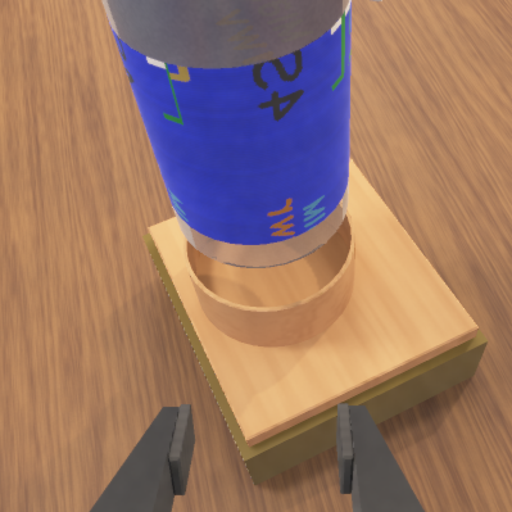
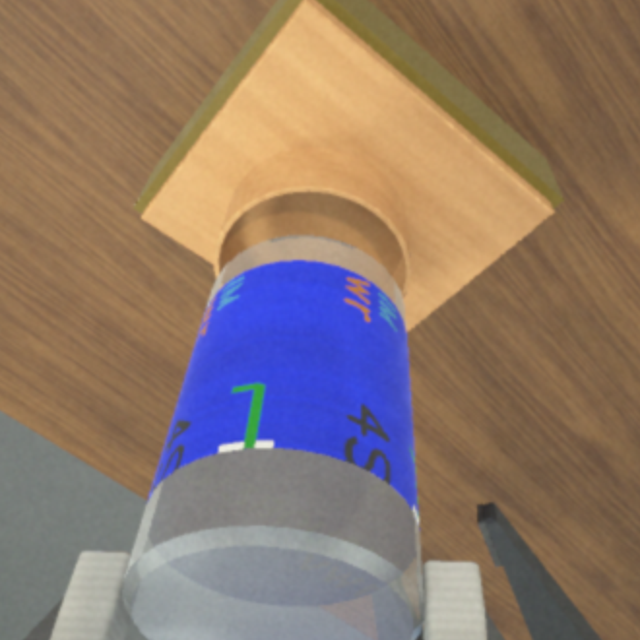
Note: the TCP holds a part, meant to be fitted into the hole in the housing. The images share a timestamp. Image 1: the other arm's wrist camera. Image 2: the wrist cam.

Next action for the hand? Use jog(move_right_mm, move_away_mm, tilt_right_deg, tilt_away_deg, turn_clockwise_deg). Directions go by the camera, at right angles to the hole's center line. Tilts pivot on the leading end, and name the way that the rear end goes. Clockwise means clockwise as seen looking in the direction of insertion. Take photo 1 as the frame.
jog(0.1, 0.2, 0, 0, 0)
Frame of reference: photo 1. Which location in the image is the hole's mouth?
(268, 237)
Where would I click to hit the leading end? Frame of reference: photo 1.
(262, 202)
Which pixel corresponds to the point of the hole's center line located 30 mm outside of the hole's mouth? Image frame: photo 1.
(257, 170)
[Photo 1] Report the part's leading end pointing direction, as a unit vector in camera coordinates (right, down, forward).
[0.04, 0.53, 0.85]
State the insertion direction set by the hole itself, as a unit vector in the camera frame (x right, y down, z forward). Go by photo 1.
[0.05, 0.53, 0.85]
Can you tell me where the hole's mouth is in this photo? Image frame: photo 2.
(312, 273)
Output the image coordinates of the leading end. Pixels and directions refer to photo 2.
(307, 312)
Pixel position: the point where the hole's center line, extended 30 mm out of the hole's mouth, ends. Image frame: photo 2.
(303, 345)
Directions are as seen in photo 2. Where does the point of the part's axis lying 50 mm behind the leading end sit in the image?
(290, 467)
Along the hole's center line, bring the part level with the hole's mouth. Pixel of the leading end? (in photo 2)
(312, 274)
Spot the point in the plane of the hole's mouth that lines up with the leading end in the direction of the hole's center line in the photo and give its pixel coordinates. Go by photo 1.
(268, 237)
